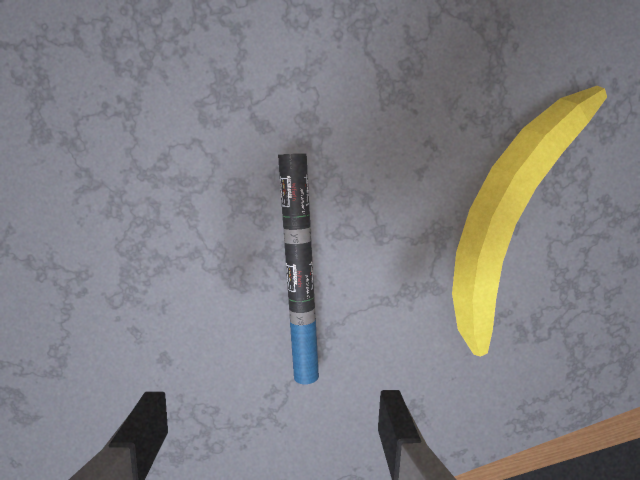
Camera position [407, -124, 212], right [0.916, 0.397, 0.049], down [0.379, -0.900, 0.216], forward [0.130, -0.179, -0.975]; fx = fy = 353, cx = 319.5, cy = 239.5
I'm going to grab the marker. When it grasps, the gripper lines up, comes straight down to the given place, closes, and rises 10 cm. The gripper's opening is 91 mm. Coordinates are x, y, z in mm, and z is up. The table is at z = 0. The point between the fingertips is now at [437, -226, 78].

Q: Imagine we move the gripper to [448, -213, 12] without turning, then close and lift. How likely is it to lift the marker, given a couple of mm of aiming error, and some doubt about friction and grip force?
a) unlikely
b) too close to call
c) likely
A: b

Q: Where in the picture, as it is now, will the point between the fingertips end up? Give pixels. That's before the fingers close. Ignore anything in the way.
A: [307, 326]

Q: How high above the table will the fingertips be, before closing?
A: 12 mm
